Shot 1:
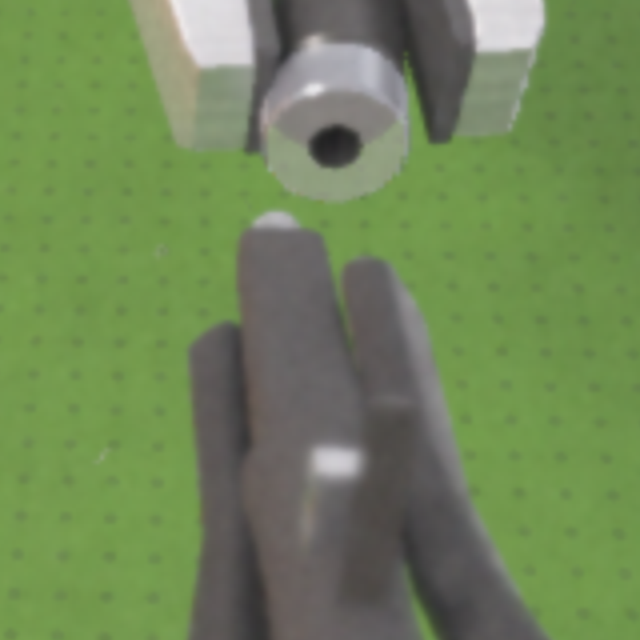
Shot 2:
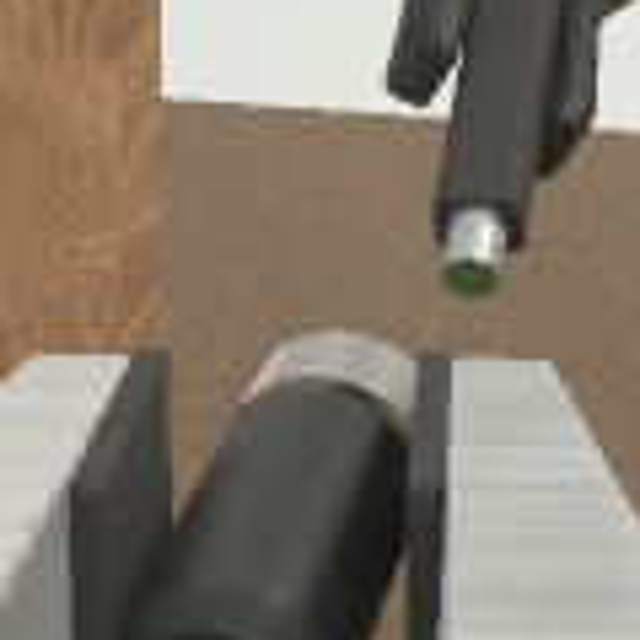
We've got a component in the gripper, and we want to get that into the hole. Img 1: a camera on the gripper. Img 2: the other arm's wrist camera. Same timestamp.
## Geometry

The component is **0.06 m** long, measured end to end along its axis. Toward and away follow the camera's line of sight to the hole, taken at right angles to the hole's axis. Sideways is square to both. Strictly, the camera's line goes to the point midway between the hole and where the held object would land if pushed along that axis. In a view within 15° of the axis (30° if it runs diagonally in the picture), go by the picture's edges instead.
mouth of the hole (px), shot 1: (335, 147)
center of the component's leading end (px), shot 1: (275, 234)
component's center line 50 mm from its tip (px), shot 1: (344, 630)
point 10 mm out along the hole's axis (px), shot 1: (336, 227)
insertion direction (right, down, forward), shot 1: [0.11, -0.70, 0.70]
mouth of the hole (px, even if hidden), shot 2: (348, 417)
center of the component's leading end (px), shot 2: (470, 278)
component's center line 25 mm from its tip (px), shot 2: (511, 30)
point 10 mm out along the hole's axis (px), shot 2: (384, 338)
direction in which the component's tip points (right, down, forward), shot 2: [-0.09, 0.67, -0.73]
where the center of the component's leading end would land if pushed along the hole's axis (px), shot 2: (426, 386)
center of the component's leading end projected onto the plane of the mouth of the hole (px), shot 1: (278, 117)

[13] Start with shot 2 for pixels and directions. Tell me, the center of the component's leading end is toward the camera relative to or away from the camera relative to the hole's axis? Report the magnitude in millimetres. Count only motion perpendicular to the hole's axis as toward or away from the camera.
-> toward, 4.0 mm

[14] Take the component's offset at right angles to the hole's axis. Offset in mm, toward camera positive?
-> 4.0 mm

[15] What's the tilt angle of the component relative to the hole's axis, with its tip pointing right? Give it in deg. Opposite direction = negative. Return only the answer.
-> +9

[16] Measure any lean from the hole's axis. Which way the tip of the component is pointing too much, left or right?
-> It points too much to the right.

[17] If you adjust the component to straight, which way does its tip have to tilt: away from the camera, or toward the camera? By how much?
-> Toward the camera, 17 degrees

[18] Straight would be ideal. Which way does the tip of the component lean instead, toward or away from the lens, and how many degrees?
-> Away from the lens, 17°

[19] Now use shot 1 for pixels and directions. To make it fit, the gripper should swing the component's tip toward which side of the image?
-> Right

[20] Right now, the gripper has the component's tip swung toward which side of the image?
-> Left

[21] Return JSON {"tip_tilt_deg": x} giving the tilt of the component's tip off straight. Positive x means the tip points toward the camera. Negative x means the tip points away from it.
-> {"tip_tilt_deg": -18}

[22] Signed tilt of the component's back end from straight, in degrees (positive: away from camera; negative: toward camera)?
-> -18°

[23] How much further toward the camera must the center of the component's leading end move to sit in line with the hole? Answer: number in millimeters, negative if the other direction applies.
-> -2.9
